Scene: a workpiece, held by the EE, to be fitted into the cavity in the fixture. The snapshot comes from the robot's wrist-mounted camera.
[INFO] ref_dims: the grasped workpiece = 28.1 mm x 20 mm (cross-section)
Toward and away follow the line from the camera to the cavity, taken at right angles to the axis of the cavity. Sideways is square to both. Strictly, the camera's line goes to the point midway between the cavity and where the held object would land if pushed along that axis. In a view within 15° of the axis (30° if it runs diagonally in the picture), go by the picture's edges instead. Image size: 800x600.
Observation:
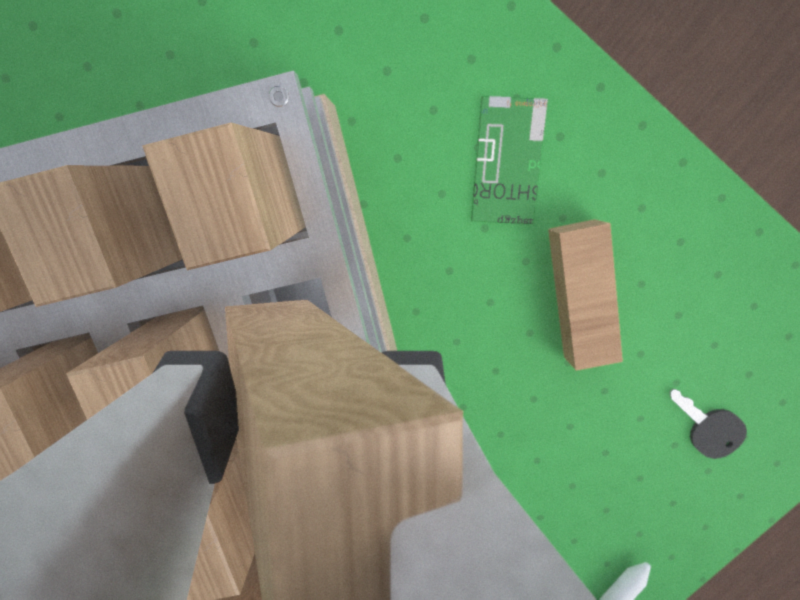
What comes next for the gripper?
Swing the workpiece's rear end 15° to the left and 17° away from the viewer, pivoting on its tip. Turn it 14° anticlockwise, as seen from its rear end. Shift the workpiece 3.3 mm to the right and 2.9 mm away from the viewer. Then slide it straight in.

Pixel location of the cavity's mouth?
(296, 336)

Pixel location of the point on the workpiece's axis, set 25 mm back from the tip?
(286, 388)

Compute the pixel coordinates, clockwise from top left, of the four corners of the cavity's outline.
(241, 296), (320, 277), (348, 375), (273, 392)

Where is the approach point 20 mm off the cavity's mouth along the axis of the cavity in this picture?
(281, 362)

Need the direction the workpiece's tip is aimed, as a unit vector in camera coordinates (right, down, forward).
[-0.37, -0.13, 0.92]

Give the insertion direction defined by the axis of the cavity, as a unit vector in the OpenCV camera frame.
[0.00, -0.26, 0.97]

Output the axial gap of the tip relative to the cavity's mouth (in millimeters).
26.1

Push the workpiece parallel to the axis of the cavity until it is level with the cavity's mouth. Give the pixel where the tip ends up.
(291, 323)
